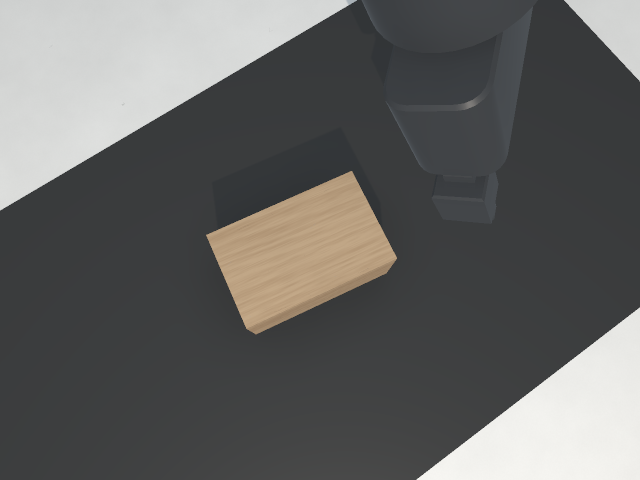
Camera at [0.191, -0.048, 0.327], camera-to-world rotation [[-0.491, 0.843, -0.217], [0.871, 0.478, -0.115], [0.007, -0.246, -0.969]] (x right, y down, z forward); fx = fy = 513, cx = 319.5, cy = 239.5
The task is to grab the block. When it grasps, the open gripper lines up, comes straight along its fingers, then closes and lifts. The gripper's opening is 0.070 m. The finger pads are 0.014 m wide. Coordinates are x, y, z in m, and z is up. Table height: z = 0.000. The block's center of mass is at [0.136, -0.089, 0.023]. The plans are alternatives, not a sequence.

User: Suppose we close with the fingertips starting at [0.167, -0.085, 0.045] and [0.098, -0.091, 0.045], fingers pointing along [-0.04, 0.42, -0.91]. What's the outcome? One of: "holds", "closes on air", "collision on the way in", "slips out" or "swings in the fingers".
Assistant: collision on the way in

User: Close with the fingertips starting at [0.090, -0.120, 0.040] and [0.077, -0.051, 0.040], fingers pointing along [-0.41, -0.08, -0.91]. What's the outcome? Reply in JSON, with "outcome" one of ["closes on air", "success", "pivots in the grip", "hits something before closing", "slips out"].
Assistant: {"outcome": "slips out"}

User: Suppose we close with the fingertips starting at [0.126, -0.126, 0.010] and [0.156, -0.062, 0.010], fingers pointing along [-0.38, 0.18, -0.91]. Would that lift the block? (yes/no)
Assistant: yes

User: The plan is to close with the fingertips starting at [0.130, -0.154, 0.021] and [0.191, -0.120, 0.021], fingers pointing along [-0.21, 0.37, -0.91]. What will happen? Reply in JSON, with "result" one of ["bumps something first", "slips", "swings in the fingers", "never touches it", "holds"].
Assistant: {"result": "slips"}

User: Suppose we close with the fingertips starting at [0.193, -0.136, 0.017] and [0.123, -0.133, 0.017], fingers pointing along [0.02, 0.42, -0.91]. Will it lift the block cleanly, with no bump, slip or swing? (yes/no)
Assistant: no

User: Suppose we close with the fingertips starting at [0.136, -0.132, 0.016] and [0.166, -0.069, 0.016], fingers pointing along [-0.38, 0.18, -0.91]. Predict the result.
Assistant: It's held firmly, and lifts cleanly.

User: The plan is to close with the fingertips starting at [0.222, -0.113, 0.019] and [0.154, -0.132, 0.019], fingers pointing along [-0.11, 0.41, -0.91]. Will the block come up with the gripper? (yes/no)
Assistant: no
